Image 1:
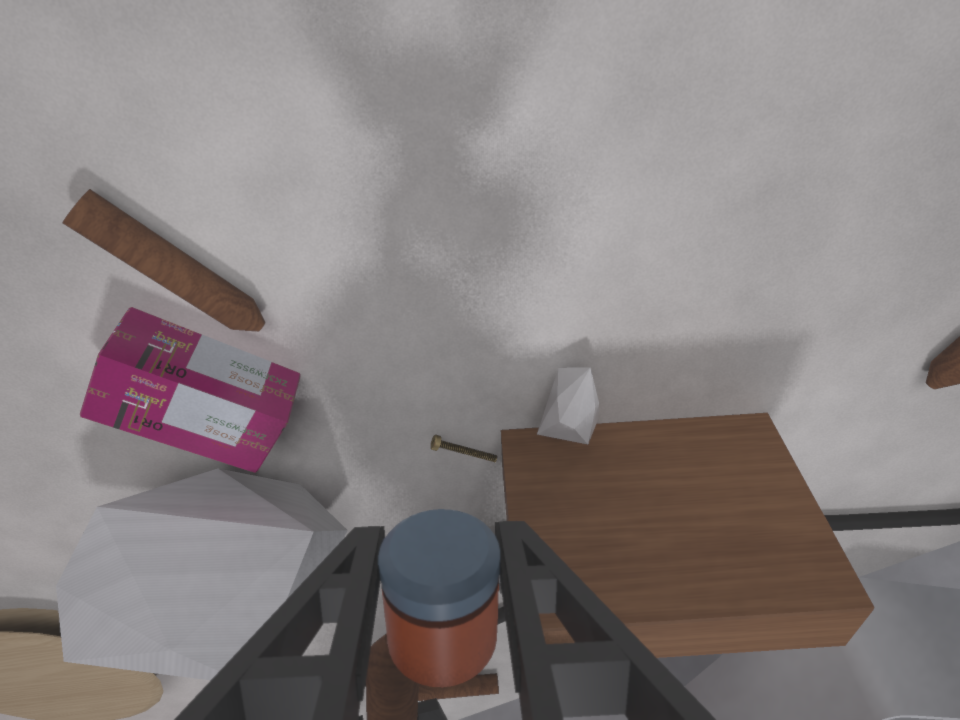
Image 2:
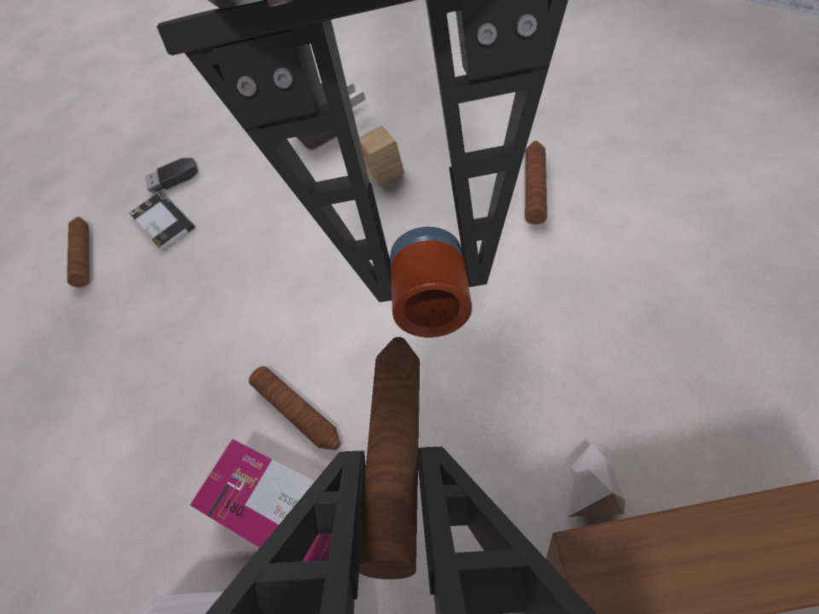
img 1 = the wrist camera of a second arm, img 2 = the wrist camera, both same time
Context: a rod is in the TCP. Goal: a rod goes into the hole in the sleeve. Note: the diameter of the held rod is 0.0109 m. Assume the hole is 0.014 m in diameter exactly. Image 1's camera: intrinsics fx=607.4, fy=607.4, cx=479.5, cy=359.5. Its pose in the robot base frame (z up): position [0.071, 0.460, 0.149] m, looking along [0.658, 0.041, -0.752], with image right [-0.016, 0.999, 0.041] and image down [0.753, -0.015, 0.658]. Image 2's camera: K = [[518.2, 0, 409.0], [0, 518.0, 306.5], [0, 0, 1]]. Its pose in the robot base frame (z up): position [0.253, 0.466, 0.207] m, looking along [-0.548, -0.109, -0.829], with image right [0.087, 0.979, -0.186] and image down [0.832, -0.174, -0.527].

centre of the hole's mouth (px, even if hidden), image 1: (442,635)
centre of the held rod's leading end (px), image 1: (393,637)
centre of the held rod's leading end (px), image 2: (398,341)
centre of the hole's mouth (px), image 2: (432,312)
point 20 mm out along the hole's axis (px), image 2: (439,377)
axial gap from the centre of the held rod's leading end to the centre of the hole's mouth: 4.8 mm
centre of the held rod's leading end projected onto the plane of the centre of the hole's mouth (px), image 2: (398,327)
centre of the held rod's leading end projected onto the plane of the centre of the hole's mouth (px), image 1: (392,622)
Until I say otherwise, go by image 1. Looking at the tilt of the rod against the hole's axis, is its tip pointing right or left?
right
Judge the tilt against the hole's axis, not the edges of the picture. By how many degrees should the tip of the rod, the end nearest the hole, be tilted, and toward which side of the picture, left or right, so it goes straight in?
4.6° to the left
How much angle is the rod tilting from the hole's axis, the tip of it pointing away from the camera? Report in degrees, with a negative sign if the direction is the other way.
0.3
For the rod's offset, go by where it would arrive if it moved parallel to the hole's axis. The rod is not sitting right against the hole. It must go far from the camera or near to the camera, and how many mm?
Near to the camera, by 4.1 mm.
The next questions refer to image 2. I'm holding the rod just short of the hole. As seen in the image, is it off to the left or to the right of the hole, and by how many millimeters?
To the left, 9.0 mm
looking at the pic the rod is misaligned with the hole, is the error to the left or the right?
to the left
